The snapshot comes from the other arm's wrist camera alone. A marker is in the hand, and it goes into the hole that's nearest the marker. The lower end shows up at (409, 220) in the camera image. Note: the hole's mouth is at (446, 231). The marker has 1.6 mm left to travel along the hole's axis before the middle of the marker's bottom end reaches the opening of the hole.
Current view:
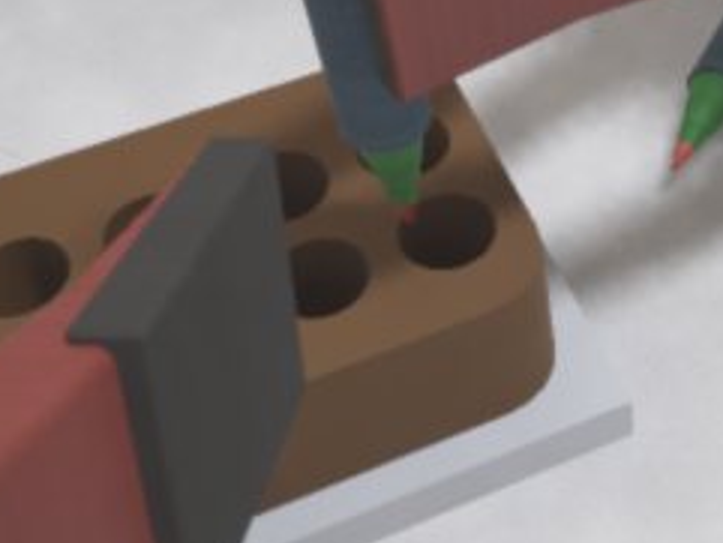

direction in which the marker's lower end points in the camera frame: [0.02, 0.61, 0.79]
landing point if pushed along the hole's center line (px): (411, 227)
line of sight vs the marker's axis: 41.5°
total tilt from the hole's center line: 0.0°
